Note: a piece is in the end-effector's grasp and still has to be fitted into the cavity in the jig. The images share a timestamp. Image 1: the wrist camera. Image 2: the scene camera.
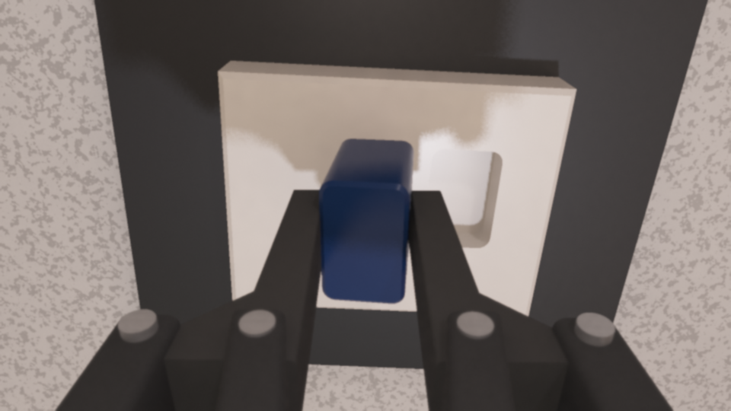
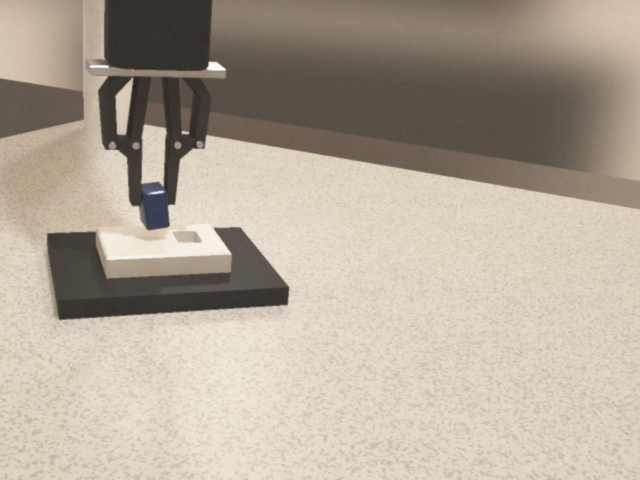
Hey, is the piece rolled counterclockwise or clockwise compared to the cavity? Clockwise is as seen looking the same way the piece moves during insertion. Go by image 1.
Counterclockwise
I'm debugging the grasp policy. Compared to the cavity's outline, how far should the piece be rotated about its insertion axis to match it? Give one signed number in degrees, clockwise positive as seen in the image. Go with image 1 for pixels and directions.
2.5°
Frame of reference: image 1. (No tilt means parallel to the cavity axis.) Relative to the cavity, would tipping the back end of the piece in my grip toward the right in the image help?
Yes
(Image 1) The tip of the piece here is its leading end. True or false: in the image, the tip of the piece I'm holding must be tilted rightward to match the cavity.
False
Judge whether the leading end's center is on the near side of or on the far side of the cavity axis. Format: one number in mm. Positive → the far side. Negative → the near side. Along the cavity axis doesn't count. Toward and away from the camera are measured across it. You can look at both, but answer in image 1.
-10.9
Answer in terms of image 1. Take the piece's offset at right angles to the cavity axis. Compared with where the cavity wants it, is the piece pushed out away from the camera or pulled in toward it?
Pulled in
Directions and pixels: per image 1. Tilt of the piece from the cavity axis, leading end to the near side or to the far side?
Far side
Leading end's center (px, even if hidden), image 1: [376, 191]
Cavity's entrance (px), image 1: [461, 200]
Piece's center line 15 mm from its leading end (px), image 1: [369, 220]
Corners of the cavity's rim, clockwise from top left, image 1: [432, 148], [504, 152], [488, 248], [422, 245]
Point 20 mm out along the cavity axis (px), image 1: [476, 239]
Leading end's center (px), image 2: [155, 223]
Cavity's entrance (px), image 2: [187, 236]
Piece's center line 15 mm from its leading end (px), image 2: [153, 202]
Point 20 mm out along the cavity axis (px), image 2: [188, 209]
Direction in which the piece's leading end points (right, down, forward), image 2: [0.02, 0.94, 0.35]
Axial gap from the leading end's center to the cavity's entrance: 8.6 mm
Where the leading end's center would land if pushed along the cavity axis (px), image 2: [154, 235]
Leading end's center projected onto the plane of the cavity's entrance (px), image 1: [375, 177]
